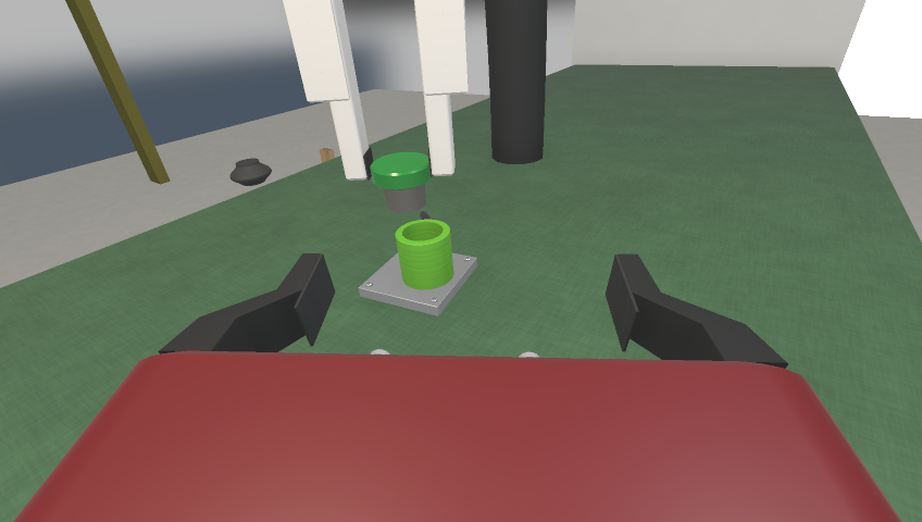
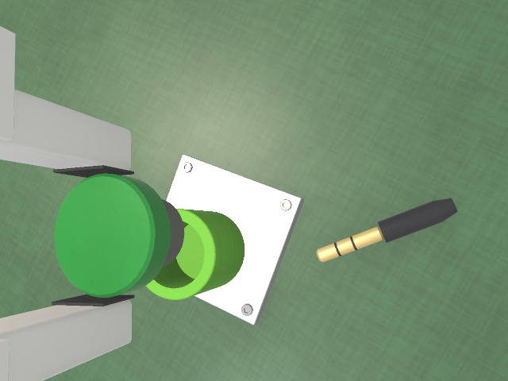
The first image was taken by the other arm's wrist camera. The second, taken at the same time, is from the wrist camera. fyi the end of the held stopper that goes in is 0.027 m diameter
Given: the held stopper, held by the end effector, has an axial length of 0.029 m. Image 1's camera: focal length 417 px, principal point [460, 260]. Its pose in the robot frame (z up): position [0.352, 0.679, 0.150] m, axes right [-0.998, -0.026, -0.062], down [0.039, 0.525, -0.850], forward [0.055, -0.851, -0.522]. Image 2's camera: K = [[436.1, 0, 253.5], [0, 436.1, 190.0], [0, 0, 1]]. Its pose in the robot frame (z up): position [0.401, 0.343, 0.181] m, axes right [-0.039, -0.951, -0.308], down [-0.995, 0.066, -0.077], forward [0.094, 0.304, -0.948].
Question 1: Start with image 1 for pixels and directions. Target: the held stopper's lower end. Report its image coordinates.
[406, 203]
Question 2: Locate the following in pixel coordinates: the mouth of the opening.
[422, 231]
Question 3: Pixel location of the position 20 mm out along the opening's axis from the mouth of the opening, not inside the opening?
[419, 203]
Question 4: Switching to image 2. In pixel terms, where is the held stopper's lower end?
[153, 233]
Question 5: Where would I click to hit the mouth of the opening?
[173, 253]
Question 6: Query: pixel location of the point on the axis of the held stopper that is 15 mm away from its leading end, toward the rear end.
[127, 233]
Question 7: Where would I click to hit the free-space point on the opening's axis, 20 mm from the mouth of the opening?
[146, 257]
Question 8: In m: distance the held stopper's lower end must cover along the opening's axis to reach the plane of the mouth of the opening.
0.0192 m
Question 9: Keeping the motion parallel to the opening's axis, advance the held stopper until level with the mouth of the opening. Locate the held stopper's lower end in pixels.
[178, 232]
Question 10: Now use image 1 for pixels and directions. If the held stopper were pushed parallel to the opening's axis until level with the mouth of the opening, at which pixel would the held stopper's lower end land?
[410, 229]
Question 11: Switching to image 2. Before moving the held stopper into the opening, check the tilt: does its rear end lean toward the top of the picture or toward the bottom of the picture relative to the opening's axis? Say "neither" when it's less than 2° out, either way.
neither
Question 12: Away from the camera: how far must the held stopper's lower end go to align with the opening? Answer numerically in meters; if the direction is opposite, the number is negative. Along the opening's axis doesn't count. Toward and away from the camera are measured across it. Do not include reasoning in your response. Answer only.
+0.0029
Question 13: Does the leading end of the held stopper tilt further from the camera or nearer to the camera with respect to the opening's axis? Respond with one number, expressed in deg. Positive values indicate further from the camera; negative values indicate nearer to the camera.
-3
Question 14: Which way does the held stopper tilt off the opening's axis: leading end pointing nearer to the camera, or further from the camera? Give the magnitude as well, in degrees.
Nearer, 3°
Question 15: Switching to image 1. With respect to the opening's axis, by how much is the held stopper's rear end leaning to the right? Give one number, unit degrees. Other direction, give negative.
0
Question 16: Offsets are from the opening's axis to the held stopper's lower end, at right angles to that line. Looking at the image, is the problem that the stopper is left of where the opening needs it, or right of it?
It's left of it.
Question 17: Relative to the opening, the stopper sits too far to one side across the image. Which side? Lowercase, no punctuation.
left
